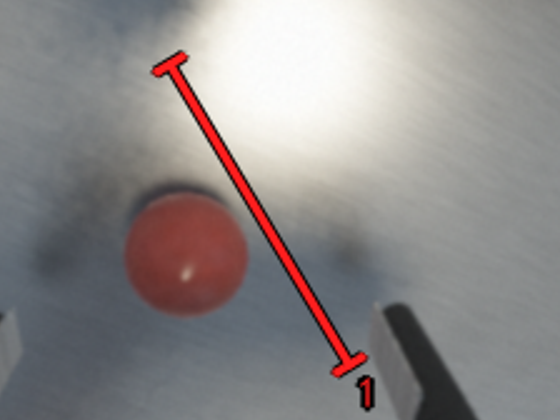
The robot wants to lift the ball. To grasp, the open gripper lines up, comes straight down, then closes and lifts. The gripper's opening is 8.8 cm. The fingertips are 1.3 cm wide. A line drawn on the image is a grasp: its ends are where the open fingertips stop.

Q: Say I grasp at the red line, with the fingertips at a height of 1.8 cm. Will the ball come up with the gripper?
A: No
